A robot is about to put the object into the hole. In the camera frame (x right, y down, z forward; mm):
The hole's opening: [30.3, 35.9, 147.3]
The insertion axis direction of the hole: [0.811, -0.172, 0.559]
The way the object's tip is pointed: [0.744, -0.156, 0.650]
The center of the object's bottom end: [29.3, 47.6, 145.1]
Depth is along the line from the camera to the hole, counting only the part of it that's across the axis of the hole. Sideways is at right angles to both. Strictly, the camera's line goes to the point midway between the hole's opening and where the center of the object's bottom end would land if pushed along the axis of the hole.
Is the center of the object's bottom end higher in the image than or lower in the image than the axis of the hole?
lower

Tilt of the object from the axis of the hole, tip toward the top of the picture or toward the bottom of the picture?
up

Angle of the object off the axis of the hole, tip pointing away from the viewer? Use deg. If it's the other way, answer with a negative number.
6
